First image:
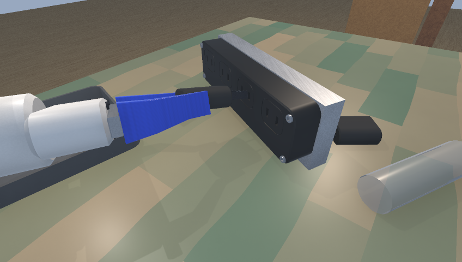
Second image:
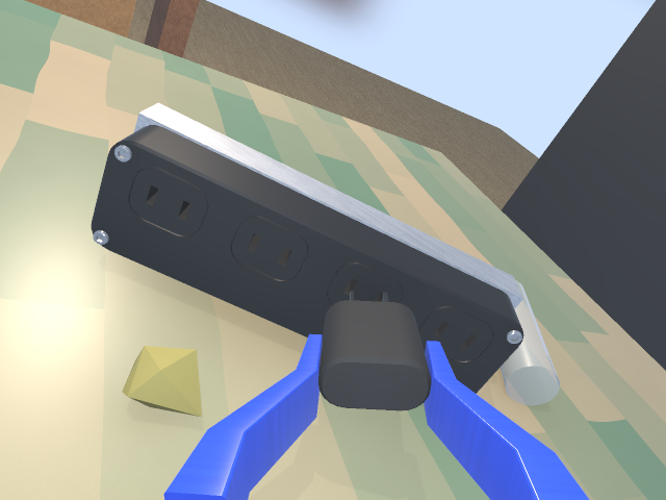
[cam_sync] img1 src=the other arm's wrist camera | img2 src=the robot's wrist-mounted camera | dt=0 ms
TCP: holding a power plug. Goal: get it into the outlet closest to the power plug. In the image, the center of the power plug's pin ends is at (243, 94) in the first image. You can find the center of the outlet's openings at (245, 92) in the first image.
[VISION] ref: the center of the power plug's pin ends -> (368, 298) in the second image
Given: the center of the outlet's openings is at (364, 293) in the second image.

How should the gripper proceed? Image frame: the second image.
Swing the power plug's rear end 3° left and 9° to the far side, pivoting on its tip. Turn it 24° clockwise, as seen from its rear end. Move the power plug 1.3 mm left and 0.5 mm to the near side. Then push it straight in.
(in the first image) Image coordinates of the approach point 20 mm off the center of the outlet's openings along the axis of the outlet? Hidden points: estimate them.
(224, 98)
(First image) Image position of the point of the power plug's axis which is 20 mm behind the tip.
(222, 96)
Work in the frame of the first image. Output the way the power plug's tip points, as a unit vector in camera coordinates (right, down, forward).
[0.89, -0.14, 0.43]
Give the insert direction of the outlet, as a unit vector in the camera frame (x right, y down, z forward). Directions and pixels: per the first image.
[0.89, -0.28, 0.35]
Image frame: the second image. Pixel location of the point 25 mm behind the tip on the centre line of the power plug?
(370, 330)
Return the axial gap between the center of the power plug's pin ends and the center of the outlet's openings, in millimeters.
2.3
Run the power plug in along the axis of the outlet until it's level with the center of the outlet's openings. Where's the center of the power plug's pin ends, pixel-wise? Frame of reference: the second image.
(368, 295)
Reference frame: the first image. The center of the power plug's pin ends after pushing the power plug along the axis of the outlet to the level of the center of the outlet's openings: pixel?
(246, 93)
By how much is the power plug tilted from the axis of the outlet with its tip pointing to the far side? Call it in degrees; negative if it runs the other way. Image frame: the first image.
4
